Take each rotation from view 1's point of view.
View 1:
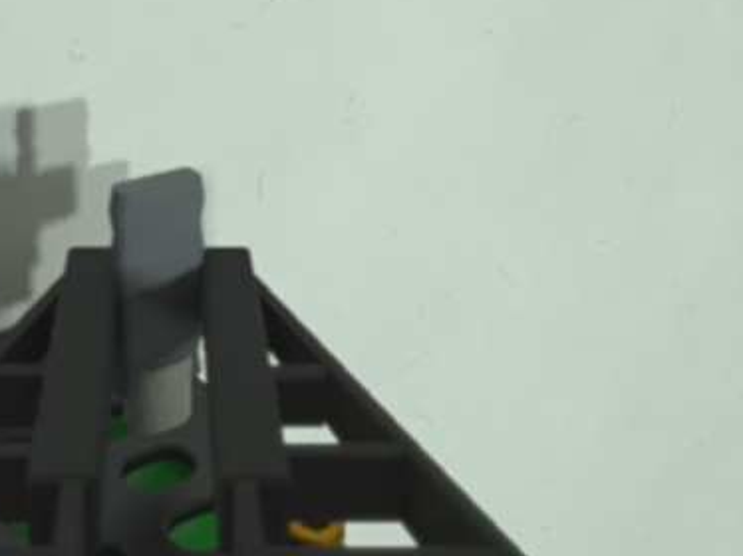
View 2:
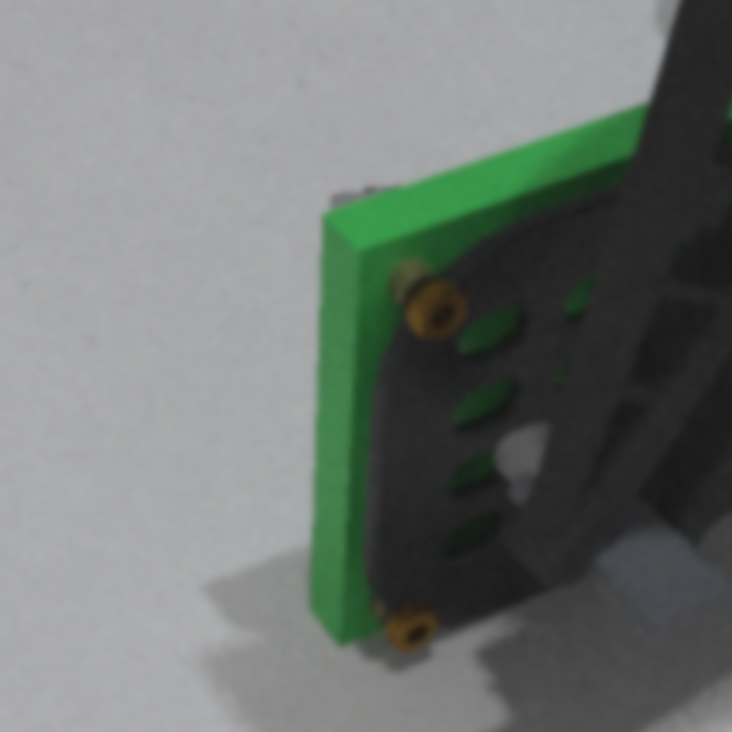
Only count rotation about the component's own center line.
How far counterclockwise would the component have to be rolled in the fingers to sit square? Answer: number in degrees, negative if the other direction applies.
-31
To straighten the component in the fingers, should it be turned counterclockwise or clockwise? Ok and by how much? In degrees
31° clockwise
